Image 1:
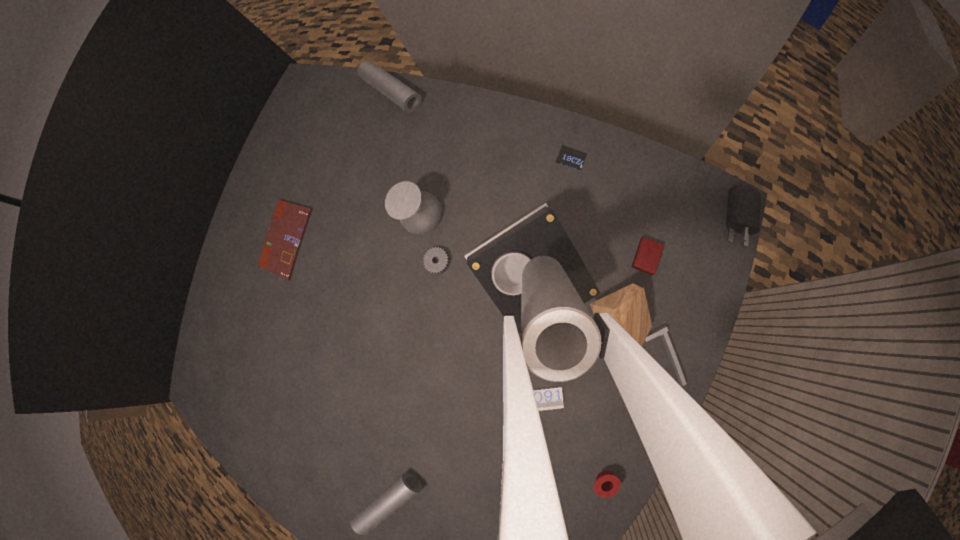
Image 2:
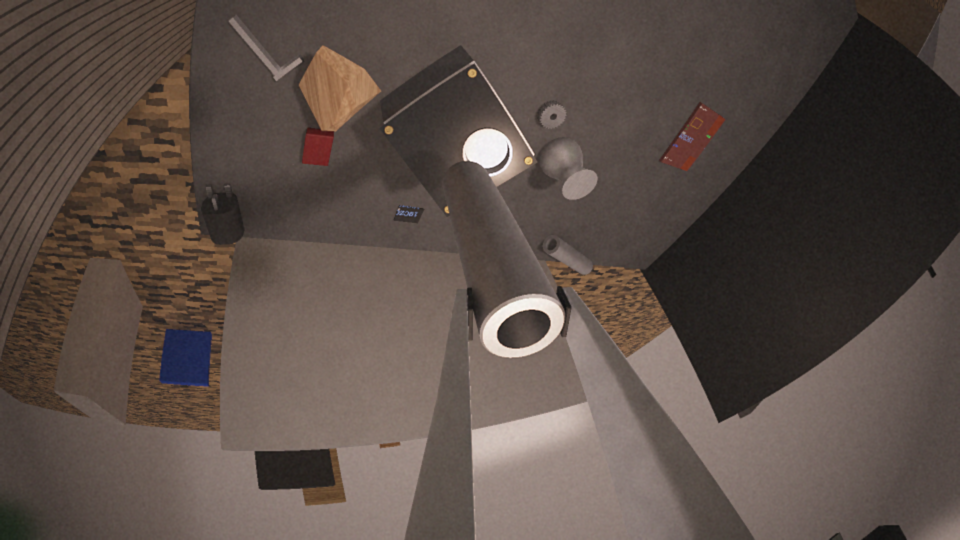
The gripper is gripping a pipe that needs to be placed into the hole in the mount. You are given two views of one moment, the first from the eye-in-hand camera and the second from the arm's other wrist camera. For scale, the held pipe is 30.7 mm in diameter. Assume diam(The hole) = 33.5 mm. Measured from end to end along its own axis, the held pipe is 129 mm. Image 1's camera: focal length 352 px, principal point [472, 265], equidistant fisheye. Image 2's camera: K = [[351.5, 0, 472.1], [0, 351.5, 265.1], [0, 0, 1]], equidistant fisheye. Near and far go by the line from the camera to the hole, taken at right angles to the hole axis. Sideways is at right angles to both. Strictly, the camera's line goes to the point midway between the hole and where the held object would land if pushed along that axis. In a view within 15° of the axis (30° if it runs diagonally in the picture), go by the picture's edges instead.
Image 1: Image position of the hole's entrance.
[513, 274]
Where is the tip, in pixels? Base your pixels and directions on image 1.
[543, 276]
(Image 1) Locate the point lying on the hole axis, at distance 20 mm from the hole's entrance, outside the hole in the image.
[516, 281]
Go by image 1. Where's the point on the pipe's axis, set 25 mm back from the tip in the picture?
[545, 284]
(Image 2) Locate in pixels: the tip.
[466, 183]
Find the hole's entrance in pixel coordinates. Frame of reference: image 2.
[487, 153]
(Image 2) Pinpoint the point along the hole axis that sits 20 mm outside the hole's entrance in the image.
[489, 159]
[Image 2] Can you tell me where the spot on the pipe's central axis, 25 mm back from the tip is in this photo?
[472, 199]
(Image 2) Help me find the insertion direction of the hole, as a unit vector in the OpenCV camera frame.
[-0.03, -0.52, 0.85]
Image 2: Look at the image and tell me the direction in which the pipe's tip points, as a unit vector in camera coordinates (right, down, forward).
[-0.17, -0.58, 0.80]
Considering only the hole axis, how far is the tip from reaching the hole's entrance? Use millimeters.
Unclear at this size: probably 27 to 55 mm. A closer look would help.
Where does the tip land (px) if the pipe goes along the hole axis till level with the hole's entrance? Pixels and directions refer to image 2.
[465, 166]
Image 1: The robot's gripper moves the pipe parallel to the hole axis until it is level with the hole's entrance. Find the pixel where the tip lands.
[533, 262]
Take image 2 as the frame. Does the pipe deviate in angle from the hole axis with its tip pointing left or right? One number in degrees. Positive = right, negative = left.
-8
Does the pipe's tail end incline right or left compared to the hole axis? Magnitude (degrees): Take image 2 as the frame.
8 degrees right
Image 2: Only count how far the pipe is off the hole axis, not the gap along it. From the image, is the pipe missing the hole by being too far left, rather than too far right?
Yes
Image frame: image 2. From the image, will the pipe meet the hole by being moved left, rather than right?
No
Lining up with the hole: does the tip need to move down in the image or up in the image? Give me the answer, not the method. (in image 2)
up
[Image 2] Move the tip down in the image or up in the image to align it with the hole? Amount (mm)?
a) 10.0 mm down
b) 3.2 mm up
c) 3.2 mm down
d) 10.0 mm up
d
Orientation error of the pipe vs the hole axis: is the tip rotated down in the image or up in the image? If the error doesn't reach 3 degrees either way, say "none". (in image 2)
up
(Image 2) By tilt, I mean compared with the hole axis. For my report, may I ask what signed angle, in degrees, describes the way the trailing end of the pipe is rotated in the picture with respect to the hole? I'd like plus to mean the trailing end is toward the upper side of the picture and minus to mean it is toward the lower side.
-5°
